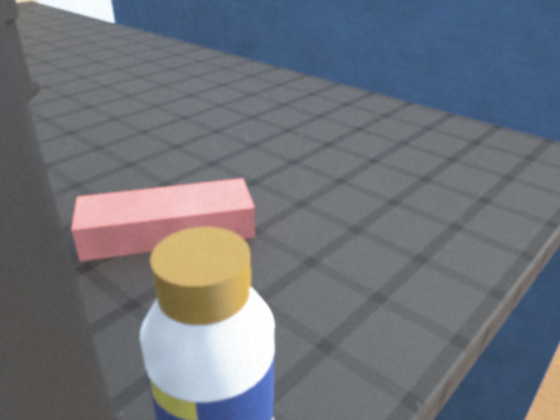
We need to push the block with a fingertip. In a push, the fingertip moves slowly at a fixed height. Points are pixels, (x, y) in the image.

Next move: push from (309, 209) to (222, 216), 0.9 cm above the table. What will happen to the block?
It slides along with almost no turn.
